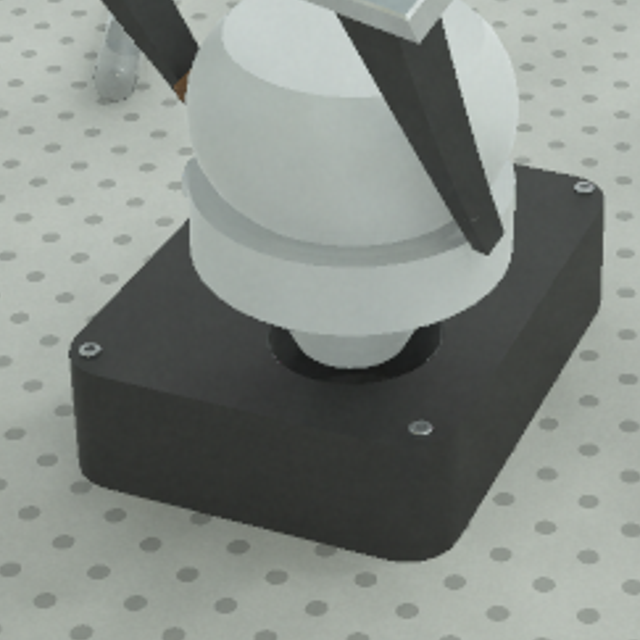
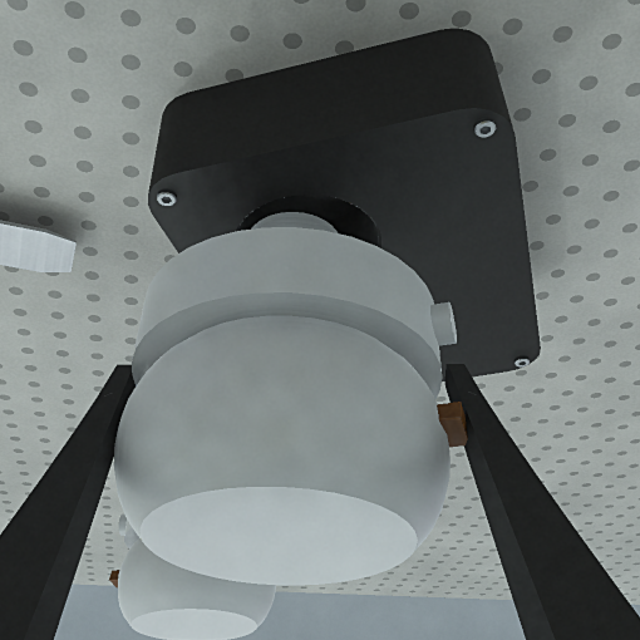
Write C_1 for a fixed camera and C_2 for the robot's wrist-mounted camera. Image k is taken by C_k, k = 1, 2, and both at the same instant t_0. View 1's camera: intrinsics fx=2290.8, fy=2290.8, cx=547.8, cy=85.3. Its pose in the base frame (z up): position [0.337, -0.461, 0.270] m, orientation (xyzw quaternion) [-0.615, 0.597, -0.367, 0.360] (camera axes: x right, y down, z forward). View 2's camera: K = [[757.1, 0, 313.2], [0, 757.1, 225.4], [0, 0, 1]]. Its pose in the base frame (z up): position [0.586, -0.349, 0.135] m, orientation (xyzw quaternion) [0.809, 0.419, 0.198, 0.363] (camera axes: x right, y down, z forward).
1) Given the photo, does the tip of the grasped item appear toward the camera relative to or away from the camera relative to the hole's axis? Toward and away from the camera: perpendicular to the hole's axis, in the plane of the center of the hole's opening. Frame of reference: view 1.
toward
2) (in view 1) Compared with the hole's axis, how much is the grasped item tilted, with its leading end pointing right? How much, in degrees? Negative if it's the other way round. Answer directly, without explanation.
-1
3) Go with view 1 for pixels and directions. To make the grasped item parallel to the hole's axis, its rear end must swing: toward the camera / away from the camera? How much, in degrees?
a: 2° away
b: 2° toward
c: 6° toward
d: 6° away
a
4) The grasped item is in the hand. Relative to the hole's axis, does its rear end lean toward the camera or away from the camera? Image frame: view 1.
toward
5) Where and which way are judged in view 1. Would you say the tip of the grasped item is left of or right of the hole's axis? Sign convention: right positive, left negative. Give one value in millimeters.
-1
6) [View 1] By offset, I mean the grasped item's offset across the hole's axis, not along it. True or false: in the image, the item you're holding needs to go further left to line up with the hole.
False
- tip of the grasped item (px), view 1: [351, 335]
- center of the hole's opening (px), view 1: [355, 332]
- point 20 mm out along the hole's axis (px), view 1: [353, 241]
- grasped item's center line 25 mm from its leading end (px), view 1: [352, 222]
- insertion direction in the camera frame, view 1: [-0.02, 0.88, 0.47]
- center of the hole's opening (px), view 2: [307, 245]
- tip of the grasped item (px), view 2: [294, 243]
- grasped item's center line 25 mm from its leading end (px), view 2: [289, 340]
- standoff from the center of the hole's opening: 3 mm
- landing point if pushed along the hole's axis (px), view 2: [294, 233]
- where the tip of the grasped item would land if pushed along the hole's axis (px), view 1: [352, 348]
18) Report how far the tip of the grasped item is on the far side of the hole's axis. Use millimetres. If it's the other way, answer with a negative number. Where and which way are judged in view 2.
-4
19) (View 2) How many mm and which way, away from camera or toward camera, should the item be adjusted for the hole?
4 mm away from the camera.
